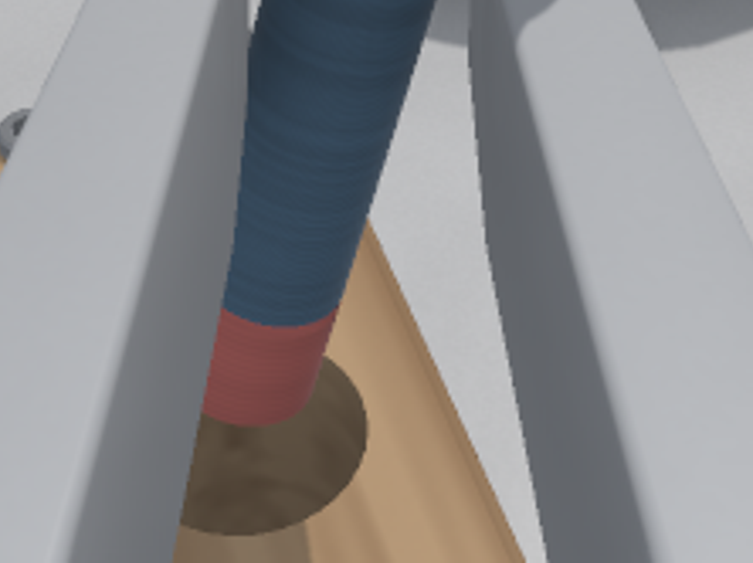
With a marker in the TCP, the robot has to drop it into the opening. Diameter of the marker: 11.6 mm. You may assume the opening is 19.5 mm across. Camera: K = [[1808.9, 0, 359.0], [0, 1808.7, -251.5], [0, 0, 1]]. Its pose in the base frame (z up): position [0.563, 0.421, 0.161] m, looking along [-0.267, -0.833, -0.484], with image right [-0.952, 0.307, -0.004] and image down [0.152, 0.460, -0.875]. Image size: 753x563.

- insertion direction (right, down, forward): [0.00, 0.88, 0.48]
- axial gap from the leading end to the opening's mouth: 7.5 mm
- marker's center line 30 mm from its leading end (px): (330, 58)

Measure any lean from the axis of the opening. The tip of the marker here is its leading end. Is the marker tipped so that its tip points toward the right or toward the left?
Its tip points toward the left.

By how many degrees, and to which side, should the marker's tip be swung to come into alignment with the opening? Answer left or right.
15 degrees, right
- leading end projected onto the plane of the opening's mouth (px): (241, 444)
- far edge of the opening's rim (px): (239, 335)
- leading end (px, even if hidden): (237, 376)
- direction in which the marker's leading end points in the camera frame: [-0.24, 0.88, 0.41]

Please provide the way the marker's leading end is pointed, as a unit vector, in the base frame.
[0.26, -0.01, -0.97]

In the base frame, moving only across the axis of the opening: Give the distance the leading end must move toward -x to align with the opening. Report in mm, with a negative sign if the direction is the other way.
0.6

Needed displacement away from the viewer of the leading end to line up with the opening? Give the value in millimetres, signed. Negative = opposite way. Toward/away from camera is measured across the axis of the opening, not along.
1.4

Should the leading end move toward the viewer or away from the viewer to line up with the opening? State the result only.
away

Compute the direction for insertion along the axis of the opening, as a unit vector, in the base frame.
[0.00, 0.00, -1.00]

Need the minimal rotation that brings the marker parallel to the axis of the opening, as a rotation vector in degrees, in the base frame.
[1, 15, 0]

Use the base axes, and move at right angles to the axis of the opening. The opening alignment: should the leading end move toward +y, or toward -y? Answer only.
-y
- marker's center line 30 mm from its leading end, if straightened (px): (221, 66)

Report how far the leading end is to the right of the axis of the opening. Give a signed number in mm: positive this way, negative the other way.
-0.3

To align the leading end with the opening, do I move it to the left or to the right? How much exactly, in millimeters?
right, 0.3 mm

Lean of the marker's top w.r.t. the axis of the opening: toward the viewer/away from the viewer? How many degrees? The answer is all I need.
away, 3°
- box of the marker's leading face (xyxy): [176, 330, 298, 425]
